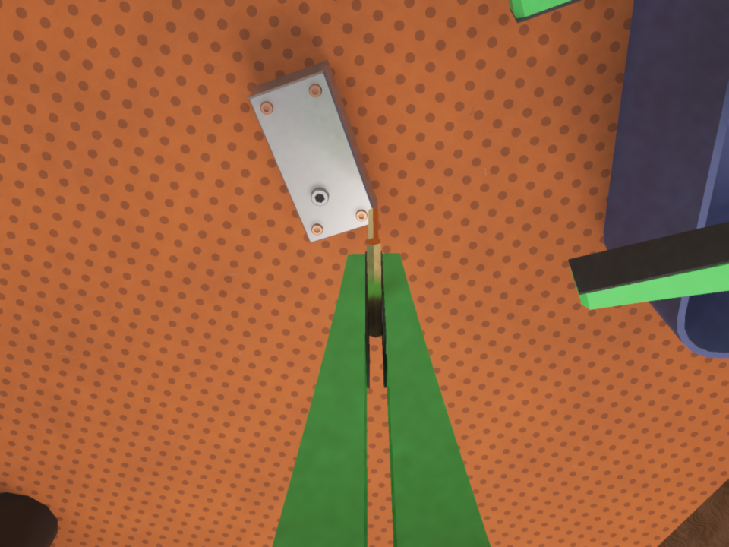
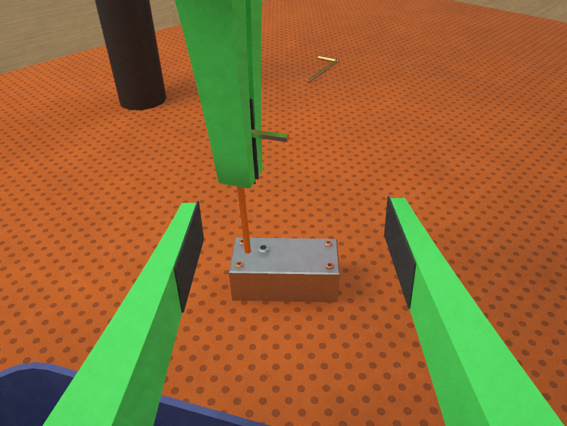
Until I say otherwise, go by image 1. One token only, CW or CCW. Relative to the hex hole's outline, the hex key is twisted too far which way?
CW
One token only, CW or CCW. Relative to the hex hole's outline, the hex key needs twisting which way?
CCW
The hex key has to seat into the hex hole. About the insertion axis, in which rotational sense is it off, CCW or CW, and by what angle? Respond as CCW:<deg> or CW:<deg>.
CW:17
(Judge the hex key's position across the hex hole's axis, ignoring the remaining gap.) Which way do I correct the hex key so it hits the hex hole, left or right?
left
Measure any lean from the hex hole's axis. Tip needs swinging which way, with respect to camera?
Away from the camera.
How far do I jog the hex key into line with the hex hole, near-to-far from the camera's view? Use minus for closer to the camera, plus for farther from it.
+1.8 mm
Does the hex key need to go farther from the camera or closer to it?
Farther from the camera, by 1.8 mm.
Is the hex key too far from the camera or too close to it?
Too close to the camera, by 1.8 mm.
